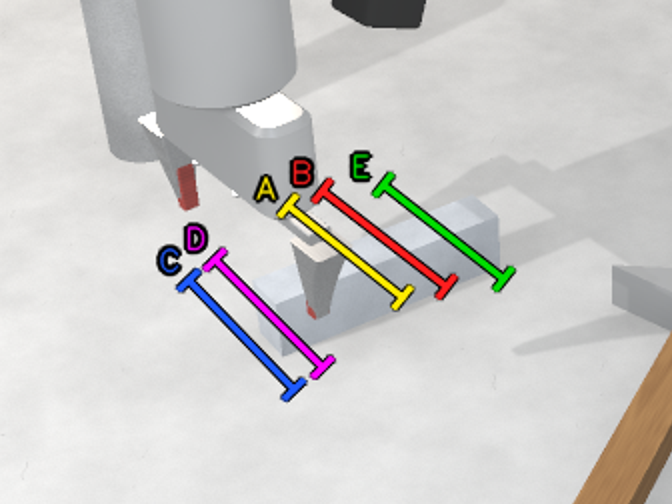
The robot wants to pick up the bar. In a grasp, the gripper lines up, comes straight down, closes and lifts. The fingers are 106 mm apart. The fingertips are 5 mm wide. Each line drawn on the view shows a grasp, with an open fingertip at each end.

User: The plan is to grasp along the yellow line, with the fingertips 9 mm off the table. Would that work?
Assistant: Yes.
